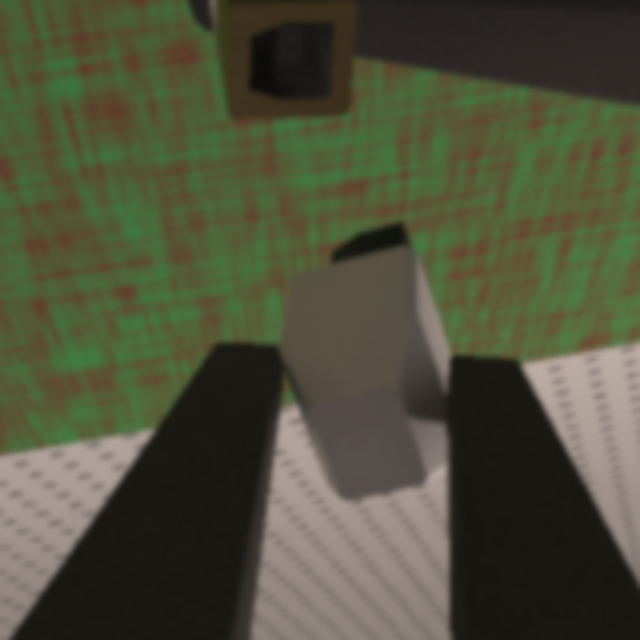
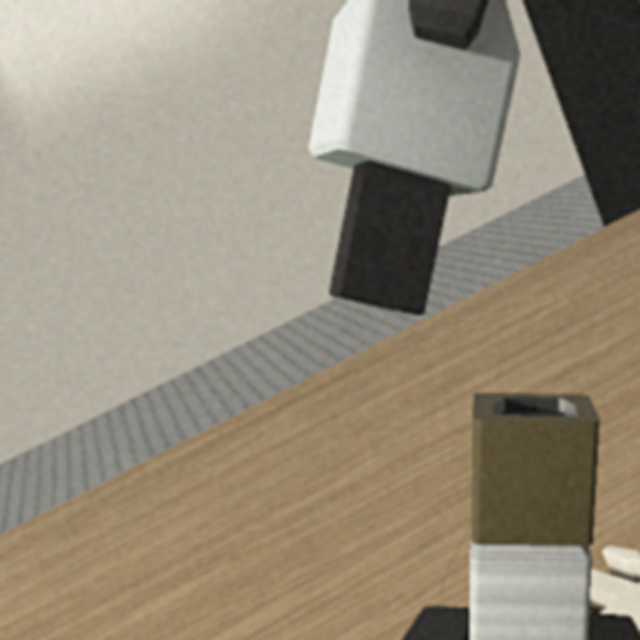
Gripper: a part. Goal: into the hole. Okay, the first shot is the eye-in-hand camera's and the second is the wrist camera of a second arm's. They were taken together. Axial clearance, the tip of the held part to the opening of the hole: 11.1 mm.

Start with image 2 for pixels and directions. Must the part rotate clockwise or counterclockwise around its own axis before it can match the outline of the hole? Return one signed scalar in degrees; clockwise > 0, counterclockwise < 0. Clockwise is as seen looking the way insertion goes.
19.8
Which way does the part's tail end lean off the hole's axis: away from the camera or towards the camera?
away
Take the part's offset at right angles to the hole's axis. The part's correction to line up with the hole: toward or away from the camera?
Away
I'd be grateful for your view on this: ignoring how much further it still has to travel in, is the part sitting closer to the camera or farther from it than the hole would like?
closer
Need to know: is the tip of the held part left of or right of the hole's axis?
left
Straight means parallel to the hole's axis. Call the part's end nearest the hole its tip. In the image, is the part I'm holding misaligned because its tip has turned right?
No
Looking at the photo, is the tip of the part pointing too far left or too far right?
It's pointing too far left.
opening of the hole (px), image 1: [290, 62]
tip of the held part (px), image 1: [377, 266]
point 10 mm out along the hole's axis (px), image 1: [304, 122]
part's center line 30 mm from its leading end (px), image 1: [368, 444]
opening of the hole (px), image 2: [534, 406]
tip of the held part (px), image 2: [371, 305]
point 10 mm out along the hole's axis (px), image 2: [537, 307]
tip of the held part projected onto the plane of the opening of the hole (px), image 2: [373, 422]
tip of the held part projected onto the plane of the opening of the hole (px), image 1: [360, 196]
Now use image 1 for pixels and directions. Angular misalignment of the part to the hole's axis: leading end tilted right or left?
right
